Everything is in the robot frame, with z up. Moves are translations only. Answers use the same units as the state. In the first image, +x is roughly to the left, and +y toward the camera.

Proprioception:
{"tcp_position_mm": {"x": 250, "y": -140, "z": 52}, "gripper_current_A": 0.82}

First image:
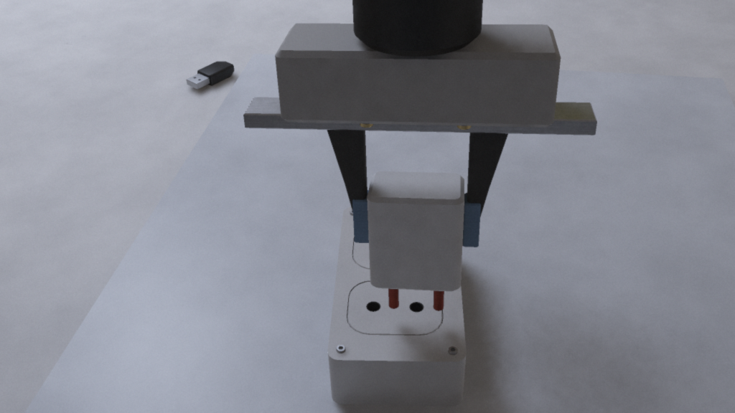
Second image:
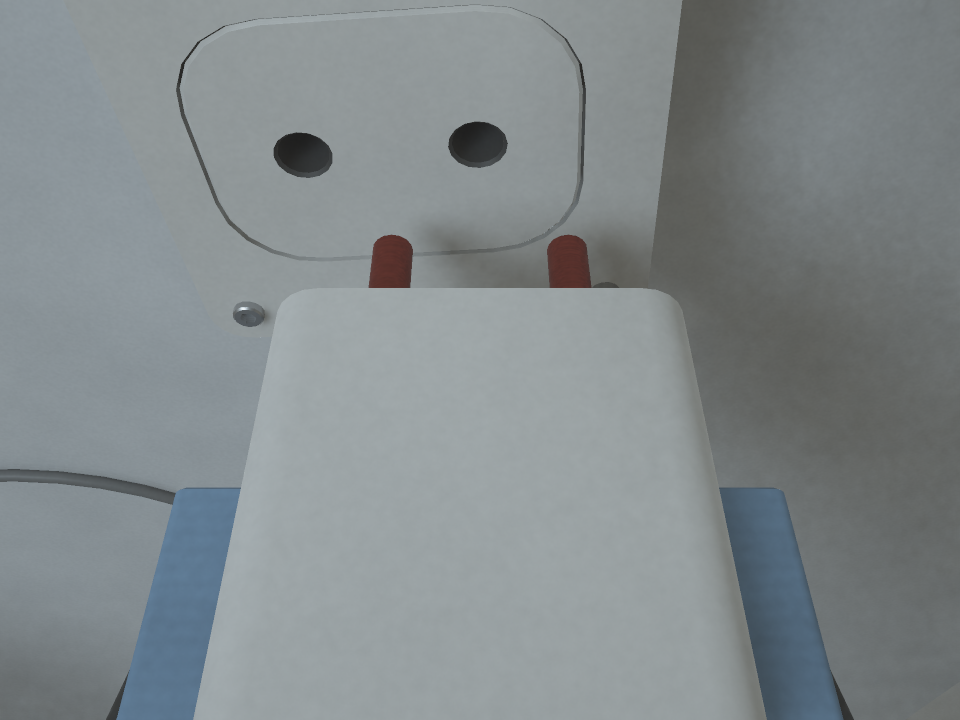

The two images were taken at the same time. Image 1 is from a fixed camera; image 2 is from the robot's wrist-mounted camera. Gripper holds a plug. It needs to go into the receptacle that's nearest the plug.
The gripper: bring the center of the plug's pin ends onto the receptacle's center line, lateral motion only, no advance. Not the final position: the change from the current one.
{"x": 9, "y": -8, "z": 0}
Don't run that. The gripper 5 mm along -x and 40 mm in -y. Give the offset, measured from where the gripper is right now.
{"x": -5, "y": -40, "z": 0}
